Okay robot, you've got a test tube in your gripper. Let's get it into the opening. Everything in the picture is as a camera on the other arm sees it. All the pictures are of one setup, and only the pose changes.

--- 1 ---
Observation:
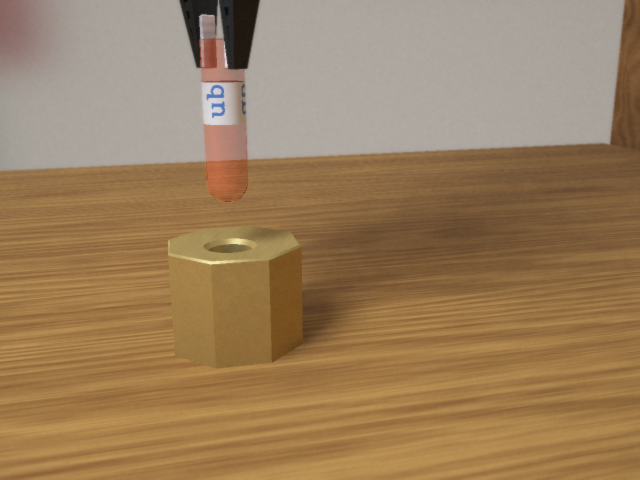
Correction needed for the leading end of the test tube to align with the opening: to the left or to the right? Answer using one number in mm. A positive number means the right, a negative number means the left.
0.0

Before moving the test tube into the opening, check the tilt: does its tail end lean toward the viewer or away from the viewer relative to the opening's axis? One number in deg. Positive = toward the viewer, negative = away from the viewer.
0

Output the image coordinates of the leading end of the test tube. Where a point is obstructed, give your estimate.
(228, 201)

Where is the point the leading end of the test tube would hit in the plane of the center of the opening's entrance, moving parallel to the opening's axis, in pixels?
(230, 245)

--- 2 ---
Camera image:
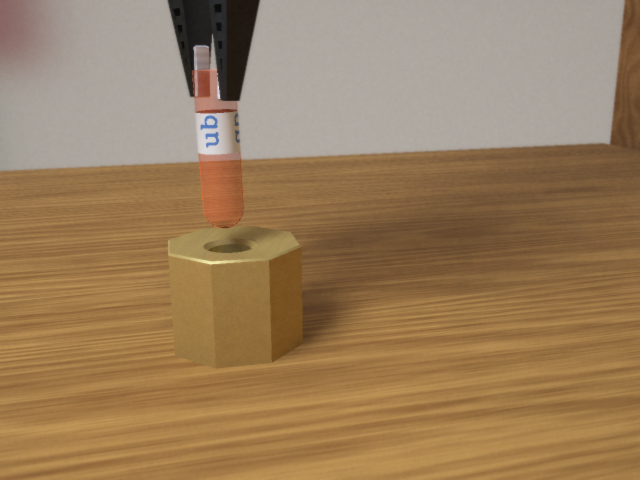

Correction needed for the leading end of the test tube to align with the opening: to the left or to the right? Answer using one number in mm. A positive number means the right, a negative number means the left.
1.6

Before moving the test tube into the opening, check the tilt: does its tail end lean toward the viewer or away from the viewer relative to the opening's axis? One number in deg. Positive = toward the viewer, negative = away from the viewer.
0

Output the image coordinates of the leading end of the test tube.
(224, 227)

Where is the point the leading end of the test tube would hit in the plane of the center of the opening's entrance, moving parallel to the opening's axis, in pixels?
(225, 243)
